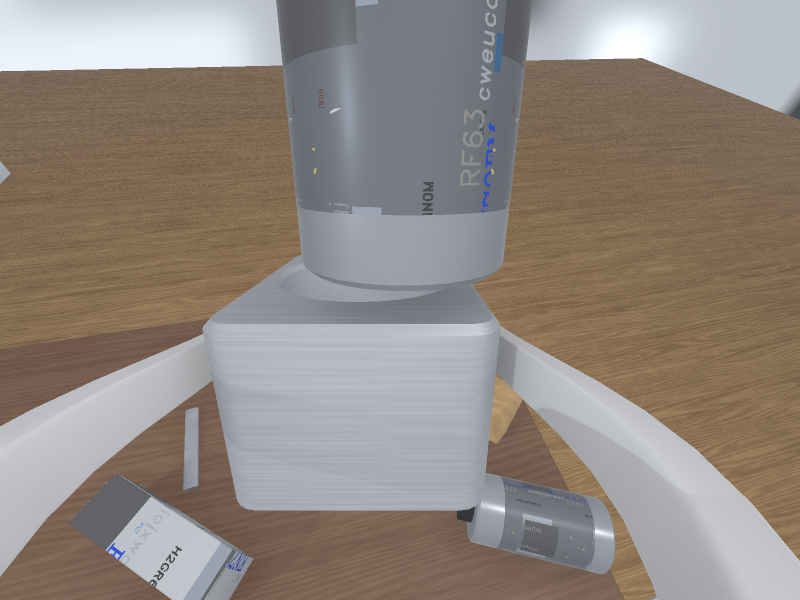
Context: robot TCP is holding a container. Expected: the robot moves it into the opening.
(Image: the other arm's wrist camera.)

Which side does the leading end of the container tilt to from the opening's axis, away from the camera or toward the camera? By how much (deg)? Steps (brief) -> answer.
Leading end at [402, 261]
50 mm back along its center line: [403, 67]
If it were straight, that would be at [402, 69]
The difference has a component of 2.1 px toward the camera
At about 1.28 px/mm, that's 2.1 / 1.28 = 1.6 mm
Its back end leans asin(1.6 / 50) = 2° that way, so its leading end points away from the camera
Answer: away, 2 degrees

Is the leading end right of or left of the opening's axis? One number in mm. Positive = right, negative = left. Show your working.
Leading end at [402, 261], opening at [367, 273]
Gap along the axis ≈ 10.1 mm
Pushed straight in, it lands at [402, 293]
Its miss has a component of 33.7 px right
Scale that way ≈ 2.87 px/mm
Offset = 33.7 / 2.87 = 11.7 mm
Answer: 11.7

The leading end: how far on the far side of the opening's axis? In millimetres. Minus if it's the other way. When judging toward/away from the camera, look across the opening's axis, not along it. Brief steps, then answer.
Leading end at [402, 261], opening at [367, 273]
Gap along the axis ≈ 10.1 mm
Pushed straight in, it lands at [402, 293]
Its miss has a component of 20.9 px toward the camera
Scale that way ≈ 0.78 px/mm
Offset = 20.9 / 0.78 = 26.8 mm
Answer: -26.8

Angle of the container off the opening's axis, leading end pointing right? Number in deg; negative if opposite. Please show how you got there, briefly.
Leading end at [402, 261]
50 mm back along its center line: [403, 67]
If it were straight, that would be at [402, 69]
The difference has a component of 0.4 px right
At about 3.94 px/mm, that's 0.4 / 3.94 = 0.1 mm
Its back end leans asin(0.1 / 50) = 0° that way
Answer: 0
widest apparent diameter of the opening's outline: 172 px
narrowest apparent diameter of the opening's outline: 43 px
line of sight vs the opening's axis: 76 degrees
